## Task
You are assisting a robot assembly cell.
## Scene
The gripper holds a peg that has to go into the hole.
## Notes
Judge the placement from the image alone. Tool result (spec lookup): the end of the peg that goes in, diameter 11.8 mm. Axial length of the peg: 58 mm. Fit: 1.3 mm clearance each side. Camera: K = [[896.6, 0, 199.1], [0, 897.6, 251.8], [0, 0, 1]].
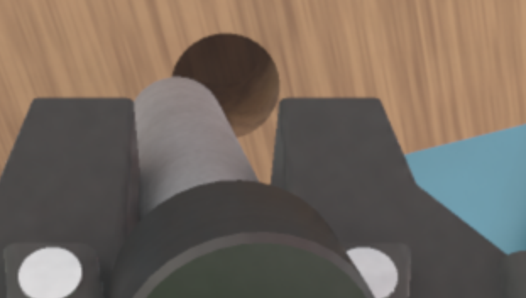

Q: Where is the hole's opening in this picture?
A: [225, 87]

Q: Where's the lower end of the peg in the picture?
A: [175, 124]

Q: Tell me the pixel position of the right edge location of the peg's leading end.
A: [222, 121]

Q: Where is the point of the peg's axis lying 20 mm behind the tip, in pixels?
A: [191, 175]

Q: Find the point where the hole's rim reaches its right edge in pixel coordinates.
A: [279, 86]

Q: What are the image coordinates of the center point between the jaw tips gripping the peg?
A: [205, 168]

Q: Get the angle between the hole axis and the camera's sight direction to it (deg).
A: 18

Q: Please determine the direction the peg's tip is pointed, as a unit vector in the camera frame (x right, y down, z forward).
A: [-0.11, -0.40, 0.91]

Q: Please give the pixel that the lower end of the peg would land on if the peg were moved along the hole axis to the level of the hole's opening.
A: [176, 103]

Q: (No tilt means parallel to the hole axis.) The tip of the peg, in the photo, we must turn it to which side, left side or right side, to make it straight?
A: right

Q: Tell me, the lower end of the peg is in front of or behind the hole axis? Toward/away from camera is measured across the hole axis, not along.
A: Behind

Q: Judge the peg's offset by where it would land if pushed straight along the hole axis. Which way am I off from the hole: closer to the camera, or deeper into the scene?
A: Deeper into the scene.

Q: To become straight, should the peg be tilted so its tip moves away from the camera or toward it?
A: It should be tilted so its tip moves toward the camera.

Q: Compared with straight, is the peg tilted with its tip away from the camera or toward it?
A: It's tilted with its tip away from the camera.
